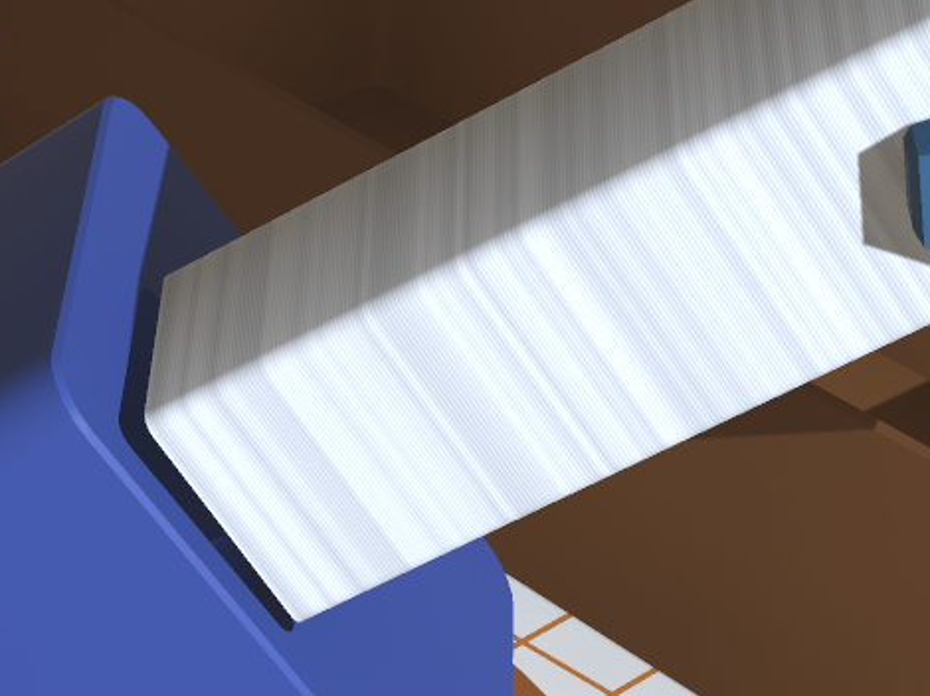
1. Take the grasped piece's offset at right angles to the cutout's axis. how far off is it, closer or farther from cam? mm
closer, 2 mm
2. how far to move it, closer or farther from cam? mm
farther, 2 mm
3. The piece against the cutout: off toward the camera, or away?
toward the camera
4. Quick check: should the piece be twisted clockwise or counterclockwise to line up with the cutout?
clockwise
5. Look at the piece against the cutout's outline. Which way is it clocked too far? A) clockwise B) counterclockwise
B
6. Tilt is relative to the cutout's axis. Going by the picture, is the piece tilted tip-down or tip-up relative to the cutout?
tip-up
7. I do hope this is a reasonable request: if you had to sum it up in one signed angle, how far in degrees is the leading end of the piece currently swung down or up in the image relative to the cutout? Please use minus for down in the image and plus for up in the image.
+3.1°
